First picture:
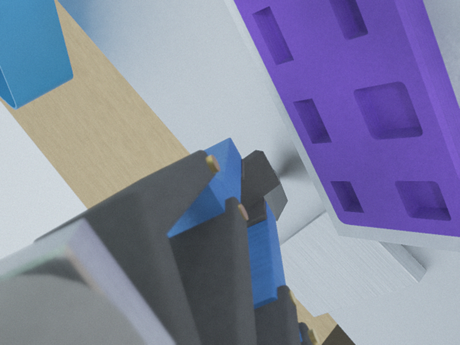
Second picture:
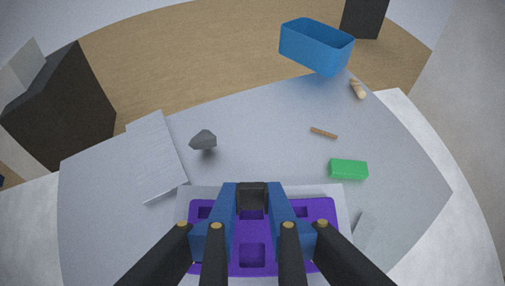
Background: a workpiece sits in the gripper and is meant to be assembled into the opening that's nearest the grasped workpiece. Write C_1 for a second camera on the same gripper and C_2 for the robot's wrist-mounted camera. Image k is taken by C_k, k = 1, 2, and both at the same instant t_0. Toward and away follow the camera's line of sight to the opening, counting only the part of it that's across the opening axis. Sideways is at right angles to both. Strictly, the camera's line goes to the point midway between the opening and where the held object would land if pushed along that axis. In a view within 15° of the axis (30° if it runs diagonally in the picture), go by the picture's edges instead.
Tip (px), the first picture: (268, 166)
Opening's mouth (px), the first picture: (312, 122)
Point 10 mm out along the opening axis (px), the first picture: (298, 134)
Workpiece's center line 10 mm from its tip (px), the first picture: (248, 180)
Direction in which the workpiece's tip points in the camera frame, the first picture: [0.78, -0.56, 0.29]
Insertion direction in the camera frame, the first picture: [0.67, -0.56, 0.49]
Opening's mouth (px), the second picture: (251, 213)
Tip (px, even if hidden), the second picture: (252, 207)
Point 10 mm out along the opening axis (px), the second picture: (251, 210)
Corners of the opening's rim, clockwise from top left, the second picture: (239, 207), (263, 207), (263, 219), (239, 219)
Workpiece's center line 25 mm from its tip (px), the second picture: (251, 187)
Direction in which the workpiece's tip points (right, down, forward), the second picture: [0.01, 0.75, 0.67]
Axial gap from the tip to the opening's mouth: 34.5 mm
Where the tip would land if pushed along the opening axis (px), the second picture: (251, 218)
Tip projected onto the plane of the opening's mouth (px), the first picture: (320, 120)
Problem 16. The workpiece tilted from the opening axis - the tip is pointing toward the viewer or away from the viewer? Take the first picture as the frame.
Toward
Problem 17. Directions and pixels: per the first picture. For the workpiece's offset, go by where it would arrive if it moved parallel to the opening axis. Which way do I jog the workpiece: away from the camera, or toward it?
away
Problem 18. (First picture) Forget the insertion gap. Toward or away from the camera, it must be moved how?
Away from the camera
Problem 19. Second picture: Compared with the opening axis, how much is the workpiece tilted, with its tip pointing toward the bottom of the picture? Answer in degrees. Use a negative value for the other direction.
+13
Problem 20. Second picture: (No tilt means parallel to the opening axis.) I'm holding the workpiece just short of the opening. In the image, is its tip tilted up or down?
Down
